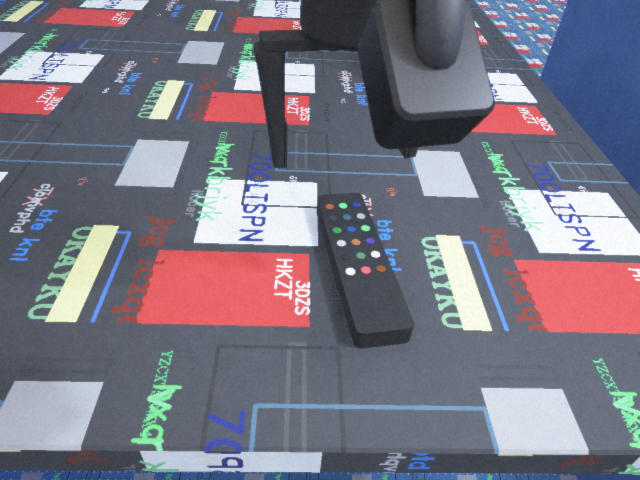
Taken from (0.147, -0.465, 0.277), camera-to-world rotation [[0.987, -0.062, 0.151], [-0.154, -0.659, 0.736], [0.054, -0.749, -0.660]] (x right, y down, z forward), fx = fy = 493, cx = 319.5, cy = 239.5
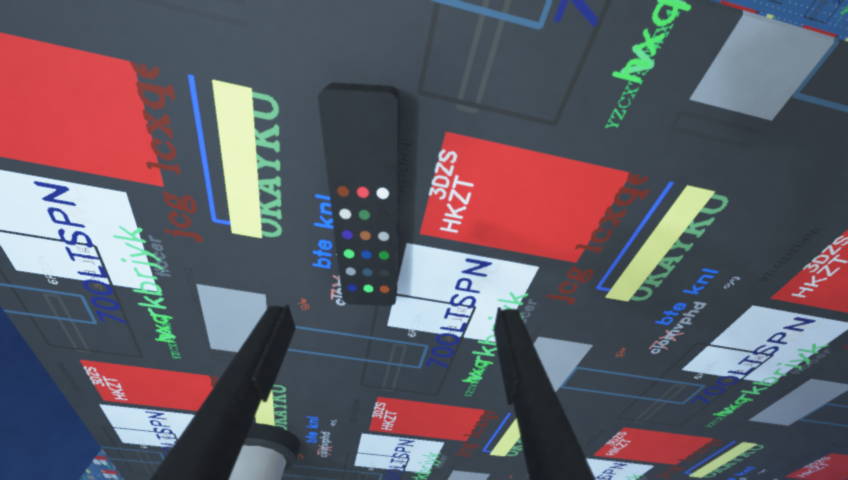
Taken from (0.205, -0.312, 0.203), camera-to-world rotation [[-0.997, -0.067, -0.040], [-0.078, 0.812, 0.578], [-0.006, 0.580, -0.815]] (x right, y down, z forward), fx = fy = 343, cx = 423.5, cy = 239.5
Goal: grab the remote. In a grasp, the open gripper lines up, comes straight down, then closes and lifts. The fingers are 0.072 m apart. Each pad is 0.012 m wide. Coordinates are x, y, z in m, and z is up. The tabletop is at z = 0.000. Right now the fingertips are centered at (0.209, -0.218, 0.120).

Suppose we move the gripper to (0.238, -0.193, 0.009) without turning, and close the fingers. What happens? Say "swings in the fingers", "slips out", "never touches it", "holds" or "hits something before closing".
holds
